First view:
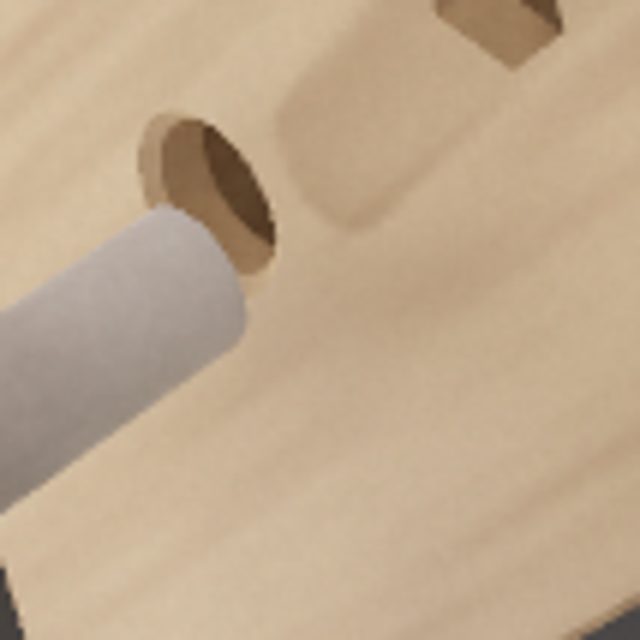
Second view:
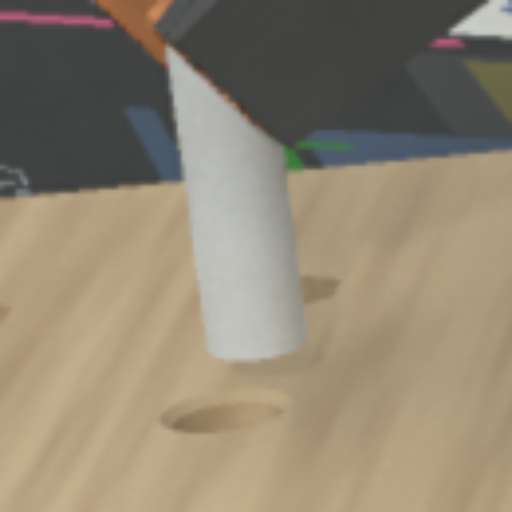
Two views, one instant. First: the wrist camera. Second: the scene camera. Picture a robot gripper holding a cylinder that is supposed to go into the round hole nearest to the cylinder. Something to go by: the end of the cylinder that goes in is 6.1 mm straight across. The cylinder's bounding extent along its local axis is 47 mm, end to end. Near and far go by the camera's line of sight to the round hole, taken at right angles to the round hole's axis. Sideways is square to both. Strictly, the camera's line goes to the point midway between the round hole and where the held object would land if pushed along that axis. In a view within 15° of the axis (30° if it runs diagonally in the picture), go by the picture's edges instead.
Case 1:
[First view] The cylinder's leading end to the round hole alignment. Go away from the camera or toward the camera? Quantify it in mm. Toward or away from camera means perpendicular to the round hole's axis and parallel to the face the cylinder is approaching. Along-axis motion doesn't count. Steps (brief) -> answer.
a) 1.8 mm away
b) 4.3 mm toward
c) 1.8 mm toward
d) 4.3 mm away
The first view: leading end at (192, 278), round hole at (206, 204)
The second view: leading end at (257, 342), round hole at (225, 410)
Let g be the gap along the axis, d the offset away from the first view's camera, and s the offset downward in the first view
s ≈ 2.1 mm
In the first view it looks 1.9 mm out along the axis: 0.83 g + 0.57 d = 1.9
In the second view it looks 3.7 mm out along the axis: 0.95 g - 0.29 d - 0.08 s = 3.7
Solving: g = 3.5 mm, d = -1.8 mm
Final answer: a

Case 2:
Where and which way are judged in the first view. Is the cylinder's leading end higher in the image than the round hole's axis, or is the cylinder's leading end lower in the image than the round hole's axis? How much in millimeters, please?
2.1 mm lower

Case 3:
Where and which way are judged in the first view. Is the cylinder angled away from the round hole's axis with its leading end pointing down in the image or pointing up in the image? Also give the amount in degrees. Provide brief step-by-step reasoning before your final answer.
Leading end at (192, 278)
10 mm back along its center line: (7, 407)
If it were straight, that would be at (8, 397)
The difference has a component of 8.4 px down in the image
At about 27.55 px/mm, that's 8.4 / 27.55 = 0.3 mm
Its back end leans asin(0.3 / 10) = 2° that way, so its leading end points up in the image
Final answer: 2 degrees up
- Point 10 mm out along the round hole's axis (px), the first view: (27, 317)
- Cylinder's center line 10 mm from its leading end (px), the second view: (236, 185)
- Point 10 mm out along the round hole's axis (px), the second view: (201, 251)
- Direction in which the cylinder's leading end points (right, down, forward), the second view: [0.14, 0.94, 0.30]
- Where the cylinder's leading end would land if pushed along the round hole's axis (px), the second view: (266, 398)
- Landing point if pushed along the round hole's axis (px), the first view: (255, 237)
